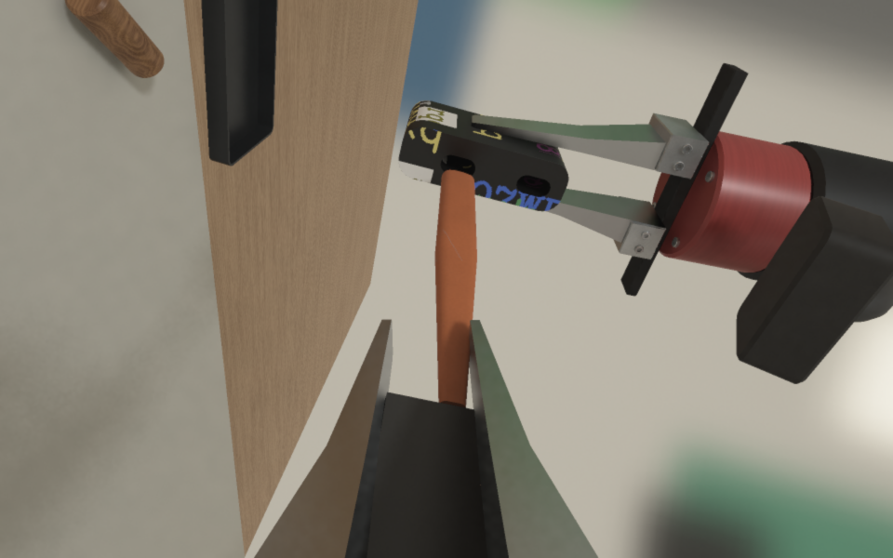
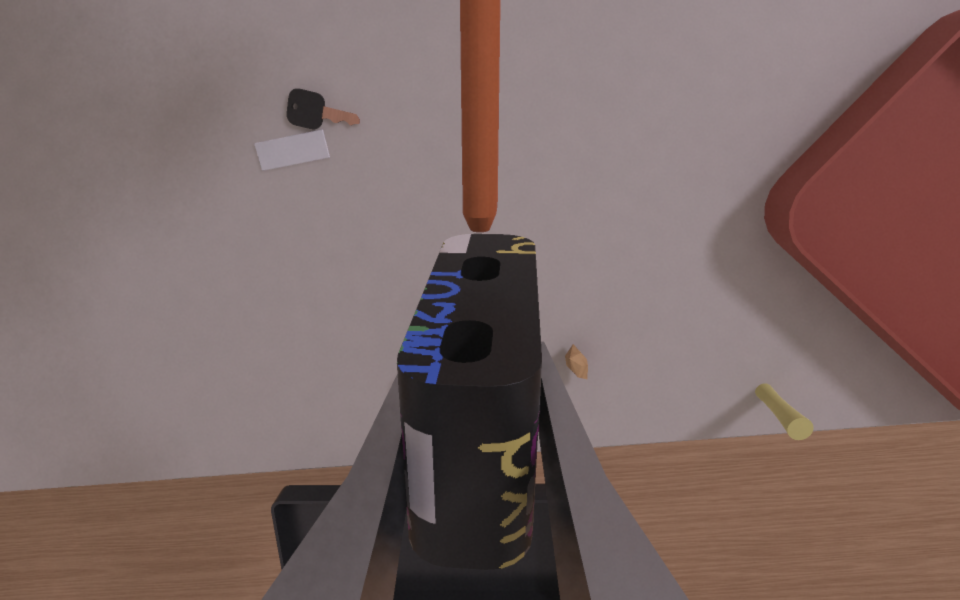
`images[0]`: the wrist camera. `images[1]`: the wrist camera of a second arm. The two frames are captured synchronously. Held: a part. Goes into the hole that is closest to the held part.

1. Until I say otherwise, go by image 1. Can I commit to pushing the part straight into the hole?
Yes. It's lined up and straight, so guide it straight in.
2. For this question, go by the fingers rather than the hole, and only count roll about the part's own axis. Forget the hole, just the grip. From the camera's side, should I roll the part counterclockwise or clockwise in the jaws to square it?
counterclockwise
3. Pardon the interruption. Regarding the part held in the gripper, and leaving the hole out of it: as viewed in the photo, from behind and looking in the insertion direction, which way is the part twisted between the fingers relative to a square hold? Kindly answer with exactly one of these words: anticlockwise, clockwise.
clockwise
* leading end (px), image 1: (458, 176)
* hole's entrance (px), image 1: (458, 166)
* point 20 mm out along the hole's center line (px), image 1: (457, 186)
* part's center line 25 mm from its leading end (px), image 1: (457, 203)
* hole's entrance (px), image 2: (480, 268)
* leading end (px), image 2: (480, 226)
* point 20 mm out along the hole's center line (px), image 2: (481, 180)
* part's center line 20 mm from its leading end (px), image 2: (480, 133)
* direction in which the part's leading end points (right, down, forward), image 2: [0.00, 0.91, 0.42]
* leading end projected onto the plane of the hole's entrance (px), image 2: (480, 268)
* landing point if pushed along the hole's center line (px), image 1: (458, 166)
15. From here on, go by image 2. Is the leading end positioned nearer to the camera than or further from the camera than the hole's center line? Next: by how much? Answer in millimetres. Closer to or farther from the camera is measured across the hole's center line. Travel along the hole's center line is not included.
nearer, 0.2 mm
